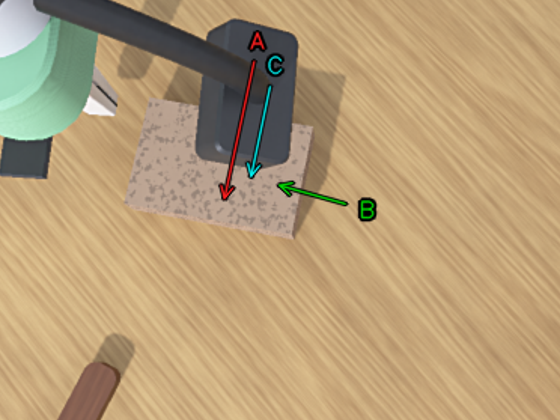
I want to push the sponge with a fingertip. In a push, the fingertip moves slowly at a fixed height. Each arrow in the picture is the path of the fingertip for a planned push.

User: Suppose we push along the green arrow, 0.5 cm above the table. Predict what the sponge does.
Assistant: It slides along with almost no turn.

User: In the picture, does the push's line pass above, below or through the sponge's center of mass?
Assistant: Through it

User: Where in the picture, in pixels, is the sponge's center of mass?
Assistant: (222, 168)

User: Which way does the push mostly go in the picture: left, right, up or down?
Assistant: left
